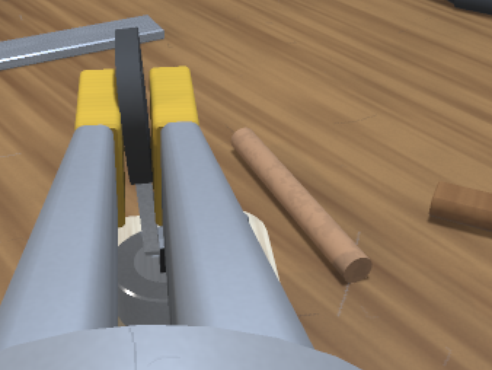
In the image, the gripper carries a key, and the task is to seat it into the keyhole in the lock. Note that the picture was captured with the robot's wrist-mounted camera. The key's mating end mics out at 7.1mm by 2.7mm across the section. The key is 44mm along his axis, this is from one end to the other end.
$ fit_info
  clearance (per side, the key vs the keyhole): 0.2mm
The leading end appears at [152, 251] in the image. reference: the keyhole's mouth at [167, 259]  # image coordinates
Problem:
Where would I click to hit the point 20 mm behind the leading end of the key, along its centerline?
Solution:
[141, 165]

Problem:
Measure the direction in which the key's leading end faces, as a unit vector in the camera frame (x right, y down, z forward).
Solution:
[0.12, 0.83, 0.54]

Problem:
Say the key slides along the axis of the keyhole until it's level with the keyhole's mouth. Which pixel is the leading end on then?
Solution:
[154, 263]

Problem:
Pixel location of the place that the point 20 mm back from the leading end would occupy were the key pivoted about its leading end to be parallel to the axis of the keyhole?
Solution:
[142, 164]

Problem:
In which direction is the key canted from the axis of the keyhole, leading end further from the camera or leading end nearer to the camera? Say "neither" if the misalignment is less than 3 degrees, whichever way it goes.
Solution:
neither

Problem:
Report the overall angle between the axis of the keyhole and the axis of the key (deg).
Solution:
0
